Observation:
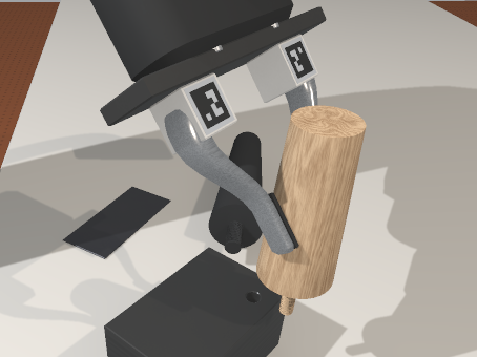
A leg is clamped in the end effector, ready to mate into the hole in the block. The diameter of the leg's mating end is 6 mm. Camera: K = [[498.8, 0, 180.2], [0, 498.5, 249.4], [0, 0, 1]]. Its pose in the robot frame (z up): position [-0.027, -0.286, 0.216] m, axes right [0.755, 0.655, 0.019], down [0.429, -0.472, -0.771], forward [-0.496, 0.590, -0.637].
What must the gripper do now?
Shift the leg 15.1 mm left and 6.9 mm farther from the camera. Then push it straight in.

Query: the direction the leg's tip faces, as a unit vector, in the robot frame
[0.00, 0.00, -1.00]

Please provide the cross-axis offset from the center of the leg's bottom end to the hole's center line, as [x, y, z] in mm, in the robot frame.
[-16.6, -0.3, 0.0]

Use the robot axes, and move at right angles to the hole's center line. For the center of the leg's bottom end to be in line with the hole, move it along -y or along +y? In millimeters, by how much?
0.3 mm -y

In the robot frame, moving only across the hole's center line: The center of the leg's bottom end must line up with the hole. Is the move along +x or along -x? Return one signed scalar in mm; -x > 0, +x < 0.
16.6
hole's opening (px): (253, 296)
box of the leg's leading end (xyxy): [279, 306, 292, 315]
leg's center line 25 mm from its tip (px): (295, 267)
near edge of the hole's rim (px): (252, 301)
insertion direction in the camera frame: [-0.02, 0.77, 0.64]
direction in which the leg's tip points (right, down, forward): [-0.02, 0.77, 0.64]
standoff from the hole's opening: 2.2 mm
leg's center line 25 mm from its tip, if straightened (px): (295, 267)
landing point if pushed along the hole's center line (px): (285, 314)
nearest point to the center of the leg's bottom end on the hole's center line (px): (253, 293)
